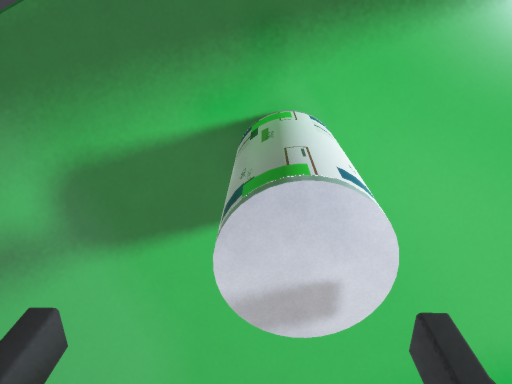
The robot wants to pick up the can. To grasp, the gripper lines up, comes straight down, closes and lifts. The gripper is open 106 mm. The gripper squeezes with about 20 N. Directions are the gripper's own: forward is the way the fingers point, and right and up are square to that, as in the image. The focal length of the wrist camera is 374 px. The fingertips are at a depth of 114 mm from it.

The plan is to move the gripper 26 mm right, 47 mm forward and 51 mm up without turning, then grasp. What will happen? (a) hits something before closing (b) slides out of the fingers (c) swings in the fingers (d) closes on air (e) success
d
